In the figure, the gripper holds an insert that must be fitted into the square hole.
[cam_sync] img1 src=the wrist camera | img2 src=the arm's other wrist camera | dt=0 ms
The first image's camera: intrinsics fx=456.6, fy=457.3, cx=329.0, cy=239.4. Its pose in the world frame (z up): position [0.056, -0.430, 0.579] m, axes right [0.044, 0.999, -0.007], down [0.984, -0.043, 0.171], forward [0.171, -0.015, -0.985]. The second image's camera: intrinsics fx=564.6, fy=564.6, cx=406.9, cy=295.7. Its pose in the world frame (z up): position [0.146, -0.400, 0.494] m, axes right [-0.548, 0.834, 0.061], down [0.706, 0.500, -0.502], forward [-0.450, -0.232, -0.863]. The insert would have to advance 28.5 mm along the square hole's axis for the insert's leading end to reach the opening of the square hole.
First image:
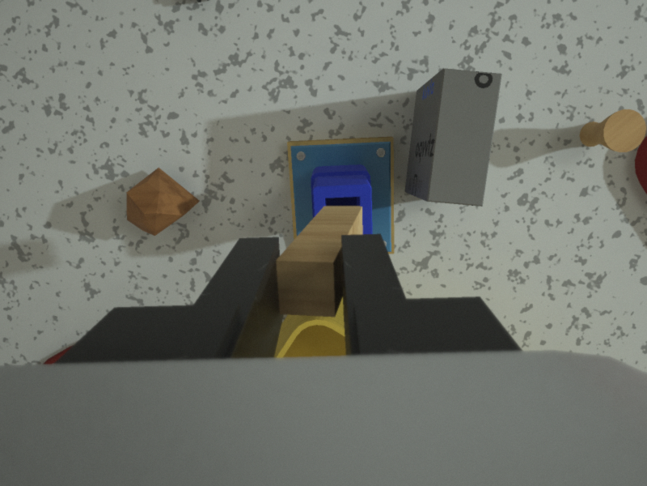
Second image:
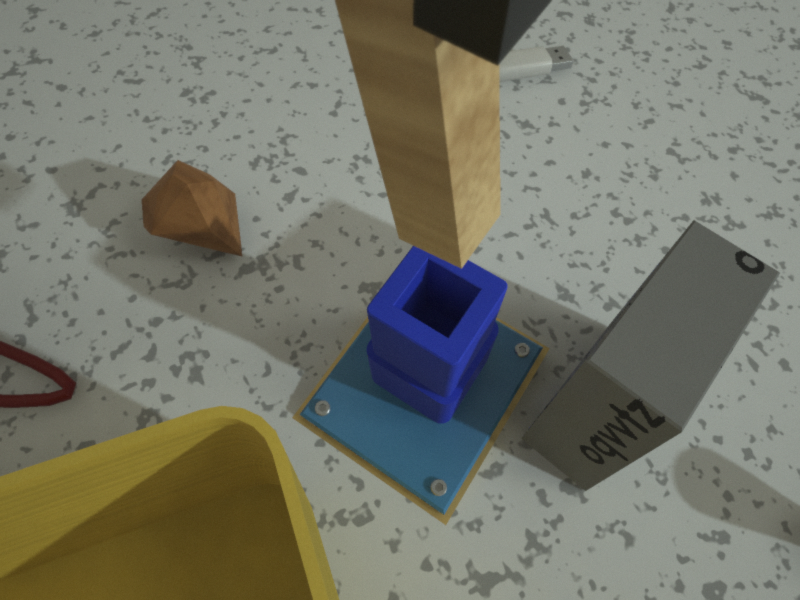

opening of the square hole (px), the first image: (342, 214)
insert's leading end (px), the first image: (343, 224)
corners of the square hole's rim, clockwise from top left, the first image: (325, 198), (359, 196), (360, 230), (326, 231)
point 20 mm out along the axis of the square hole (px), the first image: (344, 225)
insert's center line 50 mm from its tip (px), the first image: (317, 269)
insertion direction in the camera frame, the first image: [0.00, -0.28, 0.96]
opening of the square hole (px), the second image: (437, 296)
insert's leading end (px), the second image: (449, 226)
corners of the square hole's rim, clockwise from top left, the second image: (428, 258), (481, 288), (448, 337), (394, 304)
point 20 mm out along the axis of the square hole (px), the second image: (442, 257)
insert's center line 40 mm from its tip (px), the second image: (426, 53)
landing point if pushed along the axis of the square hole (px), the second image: (441, 288)
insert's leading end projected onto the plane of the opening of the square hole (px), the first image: (341, 208)

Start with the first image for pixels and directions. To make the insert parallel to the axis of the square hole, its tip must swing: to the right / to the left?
left

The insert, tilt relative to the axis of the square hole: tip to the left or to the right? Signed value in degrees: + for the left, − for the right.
-10

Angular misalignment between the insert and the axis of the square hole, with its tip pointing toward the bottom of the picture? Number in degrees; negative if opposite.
0

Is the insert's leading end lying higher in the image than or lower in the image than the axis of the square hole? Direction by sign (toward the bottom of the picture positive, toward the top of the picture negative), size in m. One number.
-0.003

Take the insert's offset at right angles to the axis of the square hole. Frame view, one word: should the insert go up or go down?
down

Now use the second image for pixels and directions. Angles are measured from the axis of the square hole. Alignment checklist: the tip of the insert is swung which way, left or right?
right

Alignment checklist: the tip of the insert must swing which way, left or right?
left
